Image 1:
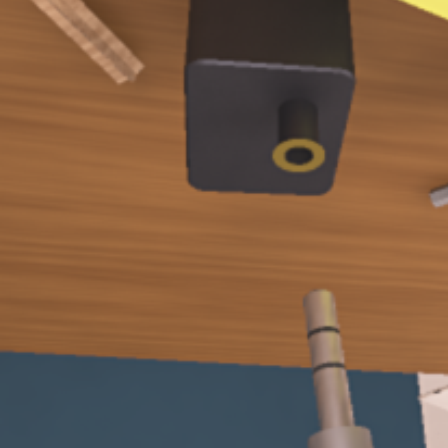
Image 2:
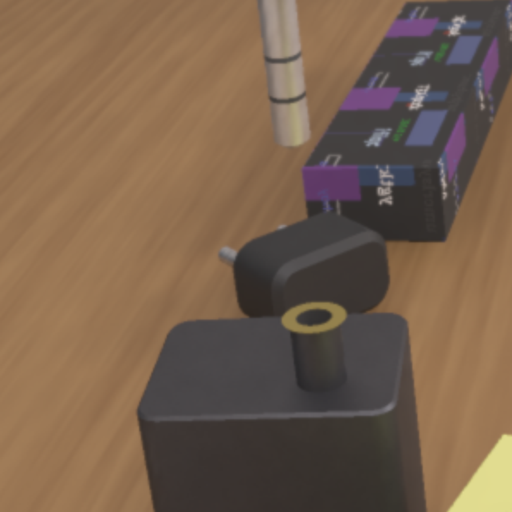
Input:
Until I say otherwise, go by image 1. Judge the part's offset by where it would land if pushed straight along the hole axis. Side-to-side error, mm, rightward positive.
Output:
3.0 mm
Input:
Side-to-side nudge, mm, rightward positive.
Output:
-3.0 mm
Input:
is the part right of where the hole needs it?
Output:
yes
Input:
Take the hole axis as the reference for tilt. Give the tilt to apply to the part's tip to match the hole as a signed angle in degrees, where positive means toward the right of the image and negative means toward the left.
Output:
+5°
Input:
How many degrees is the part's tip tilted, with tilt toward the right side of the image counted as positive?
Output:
-5°
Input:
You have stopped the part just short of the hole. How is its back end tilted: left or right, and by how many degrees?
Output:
Right, 5°
